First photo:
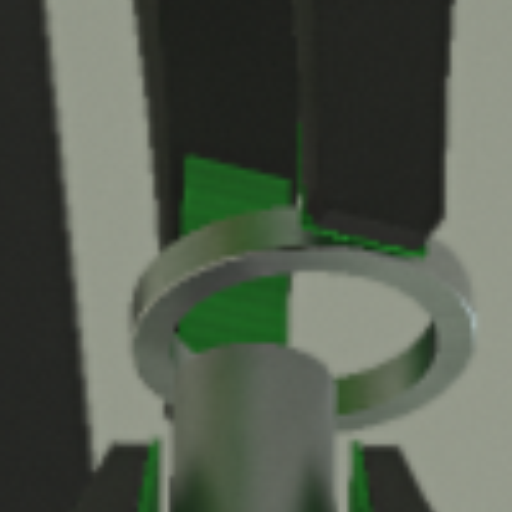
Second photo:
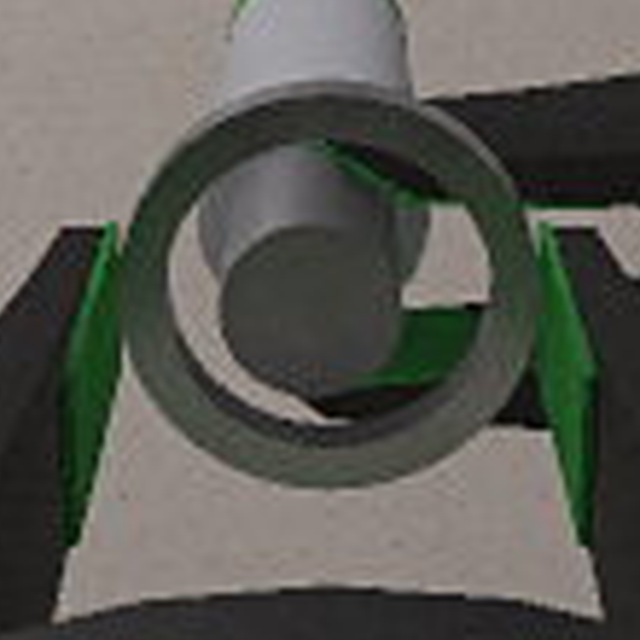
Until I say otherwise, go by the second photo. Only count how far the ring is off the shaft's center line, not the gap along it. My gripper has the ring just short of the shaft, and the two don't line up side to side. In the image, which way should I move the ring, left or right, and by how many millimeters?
Left, 1.7 mm
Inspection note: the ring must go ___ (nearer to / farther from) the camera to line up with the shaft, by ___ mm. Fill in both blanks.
Farther from, 5.1 mm
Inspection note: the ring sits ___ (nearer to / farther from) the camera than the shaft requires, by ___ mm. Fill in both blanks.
Nearer to, 5.1 mm
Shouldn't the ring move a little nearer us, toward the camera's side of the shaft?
No
